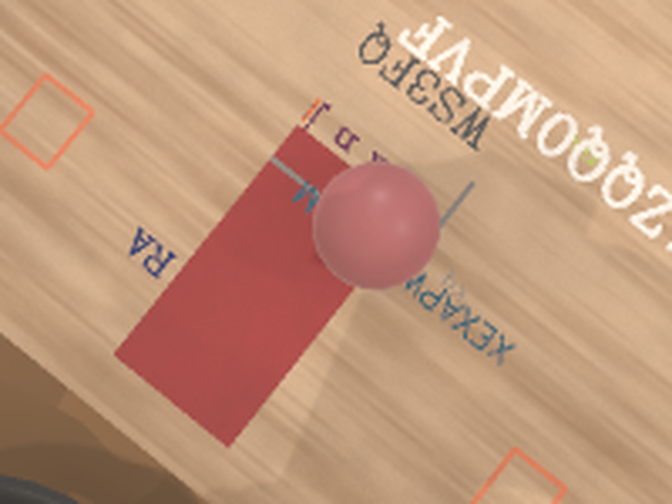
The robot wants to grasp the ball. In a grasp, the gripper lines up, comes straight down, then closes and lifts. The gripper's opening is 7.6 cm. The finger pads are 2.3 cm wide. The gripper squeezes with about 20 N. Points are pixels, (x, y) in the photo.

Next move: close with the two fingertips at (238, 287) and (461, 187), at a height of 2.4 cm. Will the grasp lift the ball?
Yes.
